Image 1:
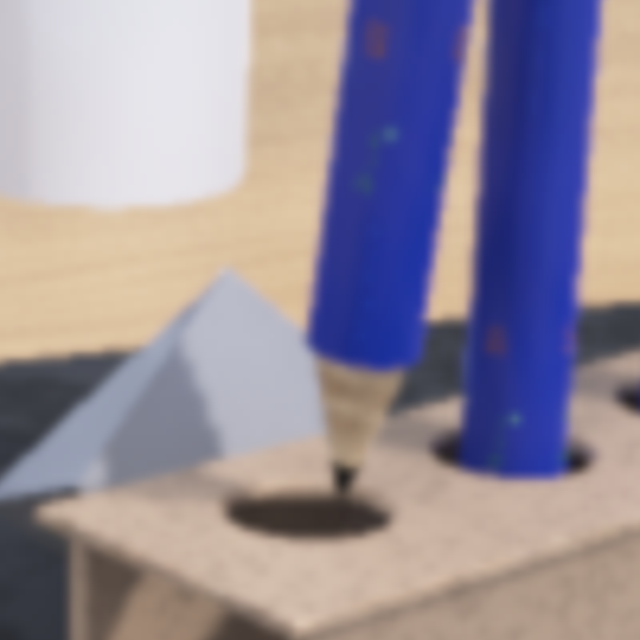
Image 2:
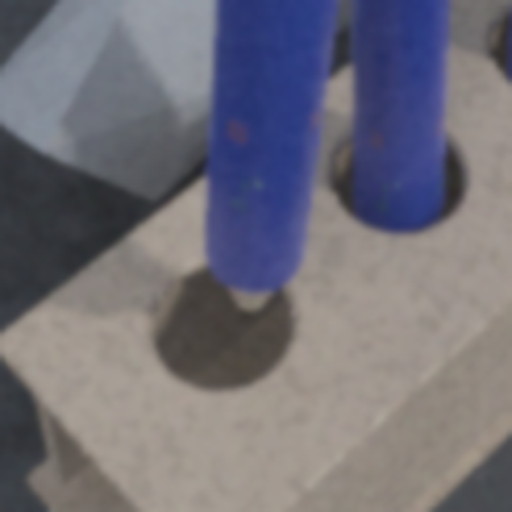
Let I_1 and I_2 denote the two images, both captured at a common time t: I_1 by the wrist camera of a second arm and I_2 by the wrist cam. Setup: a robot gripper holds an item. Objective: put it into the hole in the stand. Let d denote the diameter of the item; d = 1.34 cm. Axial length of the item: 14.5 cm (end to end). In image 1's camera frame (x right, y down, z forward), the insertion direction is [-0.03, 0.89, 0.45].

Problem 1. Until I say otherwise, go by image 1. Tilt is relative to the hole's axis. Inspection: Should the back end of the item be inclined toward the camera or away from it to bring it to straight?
The back end should be inclined 5° away from the camera.

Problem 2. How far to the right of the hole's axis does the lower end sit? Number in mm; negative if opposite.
+3.8

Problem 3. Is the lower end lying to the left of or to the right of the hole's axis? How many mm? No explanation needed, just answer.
3.8 mm right

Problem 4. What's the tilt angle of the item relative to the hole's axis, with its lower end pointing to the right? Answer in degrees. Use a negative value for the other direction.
-5

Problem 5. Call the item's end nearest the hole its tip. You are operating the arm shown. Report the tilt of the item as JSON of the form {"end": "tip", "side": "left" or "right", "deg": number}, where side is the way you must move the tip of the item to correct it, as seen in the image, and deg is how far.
{"end": "tip", "side": "right", "deg": 5}
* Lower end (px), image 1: (341, 494)
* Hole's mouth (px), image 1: (308, 508)
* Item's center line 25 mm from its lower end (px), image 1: (370, 293)
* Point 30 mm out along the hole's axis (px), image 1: (317, 257)
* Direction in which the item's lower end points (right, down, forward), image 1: [-0.12, 0.85, 0.52]
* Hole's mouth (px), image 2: (221, 320)
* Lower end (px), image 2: (248, 311)
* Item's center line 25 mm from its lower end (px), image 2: (256, 220)
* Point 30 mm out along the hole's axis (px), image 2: (208, 192)
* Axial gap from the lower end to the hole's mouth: 1.8 mm
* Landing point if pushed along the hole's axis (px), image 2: (249, 319)
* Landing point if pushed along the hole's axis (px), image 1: (340, 509)

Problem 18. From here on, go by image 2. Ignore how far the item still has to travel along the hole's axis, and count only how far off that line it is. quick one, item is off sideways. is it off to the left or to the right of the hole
to the right

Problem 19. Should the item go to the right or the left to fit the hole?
It should go to the left.
